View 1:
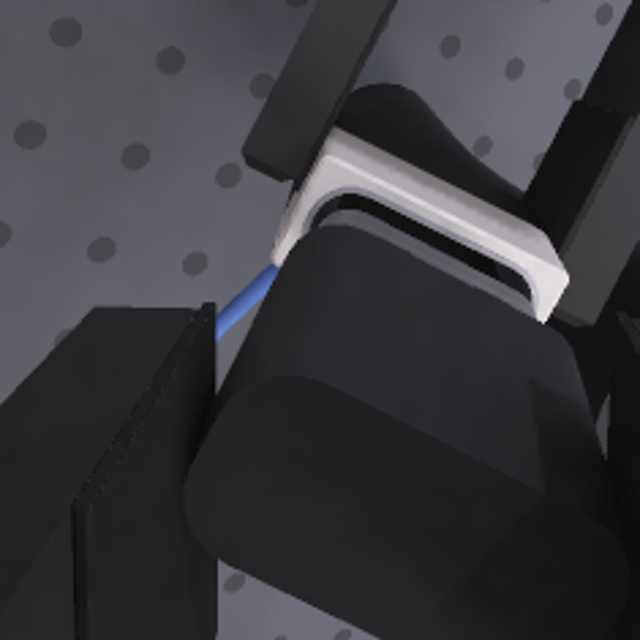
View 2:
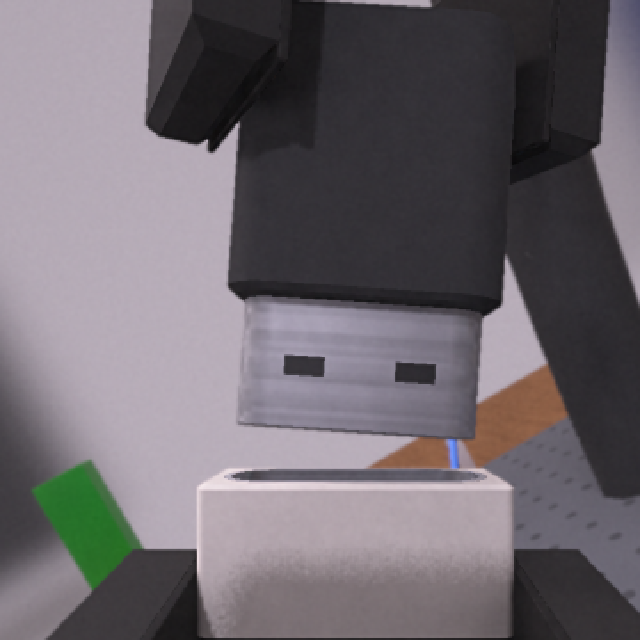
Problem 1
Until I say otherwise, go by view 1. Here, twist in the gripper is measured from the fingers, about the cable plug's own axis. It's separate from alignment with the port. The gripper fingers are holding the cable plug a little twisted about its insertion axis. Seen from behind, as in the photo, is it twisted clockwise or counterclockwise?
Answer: Clockwise
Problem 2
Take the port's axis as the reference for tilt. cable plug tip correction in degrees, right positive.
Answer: -4
